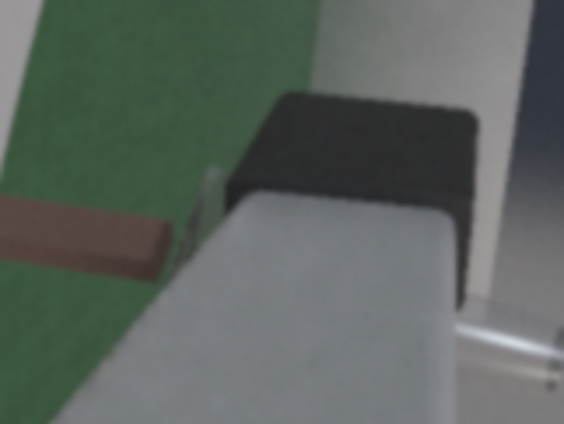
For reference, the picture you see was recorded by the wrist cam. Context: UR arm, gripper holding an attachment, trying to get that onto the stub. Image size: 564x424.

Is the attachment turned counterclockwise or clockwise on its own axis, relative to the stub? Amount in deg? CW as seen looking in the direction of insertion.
counterclockwise, 3°

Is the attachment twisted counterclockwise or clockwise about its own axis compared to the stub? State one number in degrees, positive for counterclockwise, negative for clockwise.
3

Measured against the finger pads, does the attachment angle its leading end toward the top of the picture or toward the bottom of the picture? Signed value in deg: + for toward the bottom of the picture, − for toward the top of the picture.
-11

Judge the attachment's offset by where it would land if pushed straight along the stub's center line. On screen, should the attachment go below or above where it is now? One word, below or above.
above

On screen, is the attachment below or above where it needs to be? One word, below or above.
below

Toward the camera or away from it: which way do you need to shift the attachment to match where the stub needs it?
Away

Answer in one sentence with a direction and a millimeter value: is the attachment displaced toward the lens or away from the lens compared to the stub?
It is displaced 8.7 mm toward the lens.

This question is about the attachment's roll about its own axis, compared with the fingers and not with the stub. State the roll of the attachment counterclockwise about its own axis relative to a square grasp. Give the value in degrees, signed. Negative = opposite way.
20

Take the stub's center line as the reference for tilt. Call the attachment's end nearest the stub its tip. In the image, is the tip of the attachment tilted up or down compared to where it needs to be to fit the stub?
up

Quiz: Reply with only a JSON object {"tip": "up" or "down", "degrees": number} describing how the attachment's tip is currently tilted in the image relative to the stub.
{"tip": "up", "degrees": 7}

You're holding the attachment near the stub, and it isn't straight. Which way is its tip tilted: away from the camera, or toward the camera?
toward

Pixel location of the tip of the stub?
(166, 251)

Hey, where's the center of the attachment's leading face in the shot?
(182, 262)

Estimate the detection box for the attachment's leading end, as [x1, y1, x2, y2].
[154, 161, 210, 365]

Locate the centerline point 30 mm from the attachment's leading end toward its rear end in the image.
(476, 339)

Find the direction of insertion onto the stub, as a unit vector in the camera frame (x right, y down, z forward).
[-0.99, -0.14, -0.07]

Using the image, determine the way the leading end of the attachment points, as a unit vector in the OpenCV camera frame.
[-0.95, -0.26, -0.15]

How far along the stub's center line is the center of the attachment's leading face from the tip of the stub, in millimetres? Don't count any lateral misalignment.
3.6 mm

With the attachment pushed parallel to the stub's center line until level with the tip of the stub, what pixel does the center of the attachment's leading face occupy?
(146, 257)

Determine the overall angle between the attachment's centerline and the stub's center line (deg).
9°
